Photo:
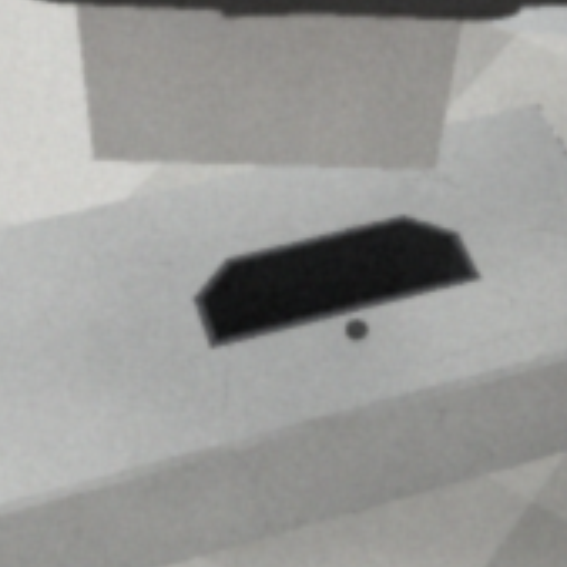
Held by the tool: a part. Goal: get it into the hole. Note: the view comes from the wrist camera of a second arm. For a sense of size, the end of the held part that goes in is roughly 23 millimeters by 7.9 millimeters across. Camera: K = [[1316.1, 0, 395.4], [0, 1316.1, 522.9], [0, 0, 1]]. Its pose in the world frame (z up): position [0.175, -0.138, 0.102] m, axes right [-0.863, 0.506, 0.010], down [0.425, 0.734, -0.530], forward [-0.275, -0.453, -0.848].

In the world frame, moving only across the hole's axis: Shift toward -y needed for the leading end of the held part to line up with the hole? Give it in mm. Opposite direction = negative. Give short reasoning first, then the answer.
Move to the right ≈ 4.3 mm, along [-0.90, 0.43, 0.00]
Move away from the viewer ≈ 8.8 mm, along [-0.43, -0.90, 0.00]
y: 4.3 × 0.43 + 8.8 × -0.9 = -6.1 mm
So: 6.1
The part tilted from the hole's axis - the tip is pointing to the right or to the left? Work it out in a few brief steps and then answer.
Tip at (265, 127)
10 mm back along its center line: (269, 3)
If it were straight, that would be at (254, 2)
The difference has a component of 15.7 px to the right
At about 16.01 px/mm, that's 15.7 / 16.01 = 1.0 mm
Its top leans asin(1.0 / 10) = 6° that way, so its tip points to the left
So: Left
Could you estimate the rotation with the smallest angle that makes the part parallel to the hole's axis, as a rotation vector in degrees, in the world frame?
[3, 5, 0]
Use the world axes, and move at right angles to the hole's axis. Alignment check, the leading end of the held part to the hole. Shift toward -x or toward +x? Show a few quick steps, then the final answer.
Move to the right ≈ 4.3 mm, along [-0.90, 0.43, 0.00]
Move away from the viewer ≈ 8.8 mm, along [-0.43, -0.90, 0.00]
x: 4.3 × -0.9 + 8.8 × -0.43 = -7.7 mm
So: -x
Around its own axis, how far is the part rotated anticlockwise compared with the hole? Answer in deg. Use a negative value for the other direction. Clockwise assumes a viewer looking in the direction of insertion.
-15
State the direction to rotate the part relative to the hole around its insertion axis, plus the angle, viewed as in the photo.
counterclockwise, 15°
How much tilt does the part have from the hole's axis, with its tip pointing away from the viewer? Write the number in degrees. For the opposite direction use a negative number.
1
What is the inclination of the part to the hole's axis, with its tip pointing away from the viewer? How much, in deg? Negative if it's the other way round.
1
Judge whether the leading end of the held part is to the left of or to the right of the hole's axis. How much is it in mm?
4.3 mm left
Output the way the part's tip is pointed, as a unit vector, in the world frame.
[0.08, -0.06, -1.00]
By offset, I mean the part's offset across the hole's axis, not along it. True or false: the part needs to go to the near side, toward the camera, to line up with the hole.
False
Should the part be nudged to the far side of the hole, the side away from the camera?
Yes
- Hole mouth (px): (332, 274)
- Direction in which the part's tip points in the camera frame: [-0.11, 0.52, 0.85]
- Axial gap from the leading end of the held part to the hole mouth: 24.5 mm
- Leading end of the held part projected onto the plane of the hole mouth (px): (287, 354)
